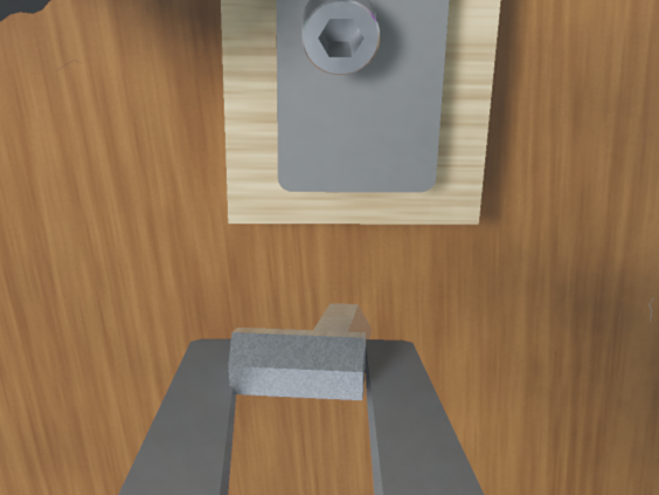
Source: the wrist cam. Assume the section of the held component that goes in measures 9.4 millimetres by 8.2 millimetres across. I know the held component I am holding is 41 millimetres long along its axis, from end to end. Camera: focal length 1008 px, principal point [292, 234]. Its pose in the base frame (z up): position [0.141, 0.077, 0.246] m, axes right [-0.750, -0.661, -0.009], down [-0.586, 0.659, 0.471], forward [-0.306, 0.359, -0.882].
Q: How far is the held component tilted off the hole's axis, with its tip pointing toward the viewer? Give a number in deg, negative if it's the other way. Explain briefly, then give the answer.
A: If it were straight, the held component would be seen about 34° from end-on
It's seen about 8° from end-on
Its tail end leans 34 - 8 = 26° toward the viewer, so its tip points away from the viewer
Final answer: -26

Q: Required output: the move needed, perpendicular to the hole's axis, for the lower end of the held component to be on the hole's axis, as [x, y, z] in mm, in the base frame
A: [18.3, -22.5, 0.0]

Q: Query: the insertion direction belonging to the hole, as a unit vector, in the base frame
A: [0.00, 0.00, -1.00]

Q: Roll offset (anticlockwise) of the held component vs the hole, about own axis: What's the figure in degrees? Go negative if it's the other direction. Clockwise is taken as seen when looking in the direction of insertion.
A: 0

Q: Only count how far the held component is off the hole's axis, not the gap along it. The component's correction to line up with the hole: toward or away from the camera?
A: Toward

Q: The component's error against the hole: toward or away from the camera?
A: Away

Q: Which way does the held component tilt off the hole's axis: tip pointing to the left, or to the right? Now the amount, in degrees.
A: 3° right

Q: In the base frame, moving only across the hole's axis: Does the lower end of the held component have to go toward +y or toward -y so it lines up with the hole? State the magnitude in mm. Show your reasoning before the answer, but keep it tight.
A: Move to the right ≈ 4.0 mm, along [-0.68, -0.73, 0.00]
Move away from the viewer ≈ -28.7 mm, along [-0.73, 0.68, 0.00]
y: 4.0 × -0.73 + -28.7 × 0.68 = -22.4 mm
Final answer: 22.4 mm -y

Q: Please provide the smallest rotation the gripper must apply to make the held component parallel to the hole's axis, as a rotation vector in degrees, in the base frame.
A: [-15, -21, 0]

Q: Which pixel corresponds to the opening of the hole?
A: [341, 38]

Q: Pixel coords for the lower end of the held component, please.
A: [343, 327]

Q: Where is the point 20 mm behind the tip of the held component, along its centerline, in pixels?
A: [336, 345]

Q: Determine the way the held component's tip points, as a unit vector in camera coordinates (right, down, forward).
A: [0.11, -0.04, 0.99]

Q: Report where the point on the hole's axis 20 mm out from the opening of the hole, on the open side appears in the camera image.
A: [344, 69]

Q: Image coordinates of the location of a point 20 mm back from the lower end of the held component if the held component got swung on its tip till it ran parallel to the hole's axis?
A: [348, 401]

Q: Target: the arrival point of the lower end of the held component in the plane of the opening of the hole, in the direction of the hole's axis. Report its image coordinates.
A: [333, 162]
